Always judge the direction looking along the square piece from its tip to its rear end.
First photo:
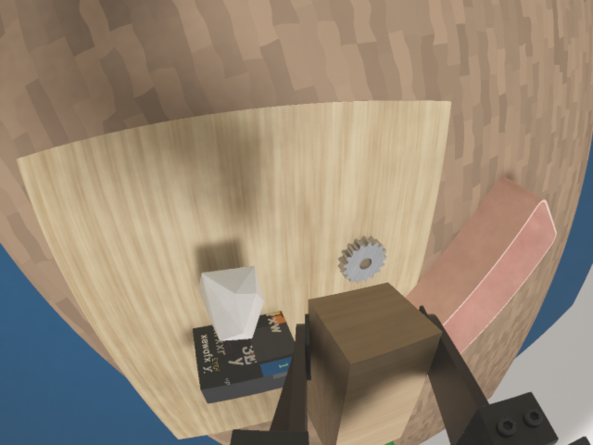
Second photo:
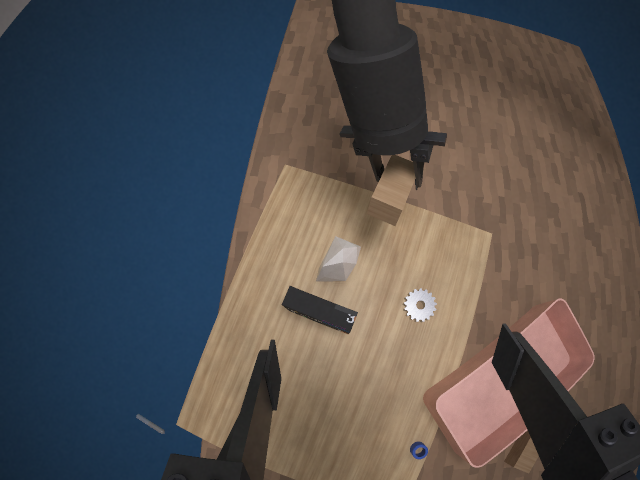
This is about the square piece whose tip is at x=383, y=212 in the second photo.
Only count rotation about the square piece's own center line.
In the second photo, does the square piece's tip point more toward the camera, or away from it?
toward
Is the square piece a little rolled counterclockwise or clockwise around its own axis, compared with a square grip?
clockwise
